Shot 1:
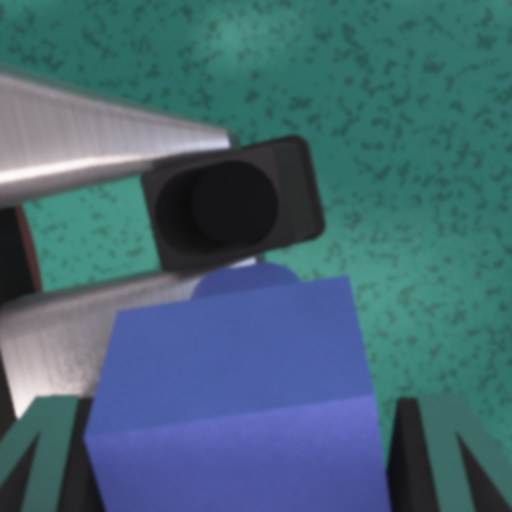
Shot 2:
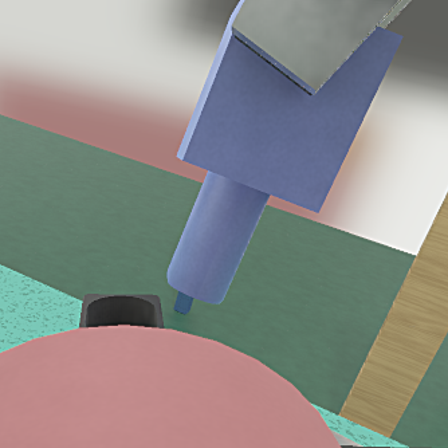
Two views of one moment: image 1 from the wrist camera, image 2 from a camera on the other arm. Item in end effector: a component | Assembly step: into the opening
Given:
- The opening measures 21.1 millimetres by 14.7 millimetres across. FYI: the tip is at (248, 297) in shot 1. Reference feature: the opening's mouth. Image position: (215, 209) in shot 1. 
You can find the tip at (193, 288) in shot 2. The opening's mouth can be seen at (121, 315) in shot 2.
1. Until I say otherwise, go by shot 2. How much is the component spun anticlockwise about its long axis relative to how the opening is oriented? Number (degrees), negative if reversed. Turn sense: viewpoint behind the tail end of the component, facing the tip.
-5

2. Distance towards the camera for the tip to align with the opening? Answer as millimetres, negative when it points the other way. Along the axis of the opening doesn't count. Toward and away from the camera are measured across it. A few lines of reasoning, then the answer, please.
Shot 2: tip at (193, 288), opening at (121, 315)
Shot 1: tip at (248, 297), opening at (215, 209)
Let g be the gap along the axis, d the offset away from shot 2's camera, and s the offset to the right in shot 2
s ≈ 14.5 mm
In shot 2 it looks 6.0 mm out along the axis: 0.91 g + 0.42 d - 0.03 s = 6.0
In shot 1 it looks -0.9 mm out along the axis: 0.25 g - 0.96 d + 0.14 s = -0.9
Solving: g = 5.1 mm, d = 4.4 mm
Answer: 4.4

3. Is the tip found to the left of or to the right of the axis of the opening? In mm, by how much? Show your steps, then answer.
Tip at (193, 288), opening at (121, 315)
Gap along the axis ≈ 5.0 mm
Pushed straight in, it lands at (191, 310)
Its miss has a component of 69.7 px to the right
Scale that way ≈ 4.79 px/mm
Offset = 69.7 / 4.79 = 14.6 mm
Answer: Right, 14.6 mm

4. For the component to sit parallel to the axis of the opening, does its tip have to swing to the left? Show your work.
Tip at (193, 288)
30 mm back along its center line: (253, 146)
If it were straight, that would be at (204, 138)
The difference has a component of 52.5 px to the right
At about 5.36 px/mm, that's 52.5 / 5.36 = 9.8 mm
Its tail end leans asin(9.8 / 30) = 19° that way, so its tip points to the left
Answer: No

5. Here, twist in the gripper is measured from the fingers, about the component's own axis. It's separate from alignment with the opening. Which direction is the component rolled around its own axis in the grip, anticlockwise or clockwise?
Anticlockwise

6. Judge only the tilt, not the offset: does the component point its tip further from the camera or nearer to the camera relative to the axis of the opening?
Nearer

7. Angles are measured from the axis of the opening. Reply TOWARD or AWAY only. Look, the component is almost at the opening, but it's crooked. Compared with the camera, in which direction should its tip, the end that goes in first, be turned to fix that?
AWAY
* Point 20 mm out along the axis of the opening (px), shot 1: (182, 219)
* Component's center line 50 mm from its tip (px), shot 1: (248, 496)
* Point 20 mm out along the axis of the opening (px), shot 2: (123, 221)
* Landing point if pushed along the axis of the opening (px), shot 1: (254, 293)

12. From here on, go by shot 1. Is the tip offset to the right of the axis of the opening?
Yes

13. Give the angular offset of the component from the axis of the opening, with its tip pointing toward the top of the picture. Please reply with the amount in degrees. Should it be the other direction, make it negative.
17

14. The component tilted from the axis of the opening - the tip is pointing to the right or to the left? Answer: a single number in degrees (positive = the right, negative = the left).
-12

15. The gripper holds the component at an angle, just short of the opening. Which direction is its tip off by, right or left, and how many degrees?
Left, 12 degrees
